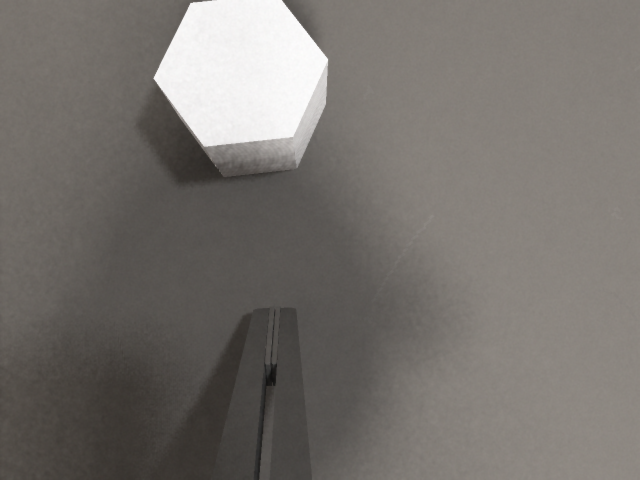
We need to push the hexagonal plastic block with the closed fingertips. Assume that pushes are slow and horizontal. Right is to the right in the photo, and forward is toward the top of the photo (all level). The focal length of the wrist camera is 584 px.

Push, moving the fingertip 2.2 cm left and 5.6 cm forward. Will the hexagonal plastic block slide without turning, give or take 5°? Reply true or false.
false
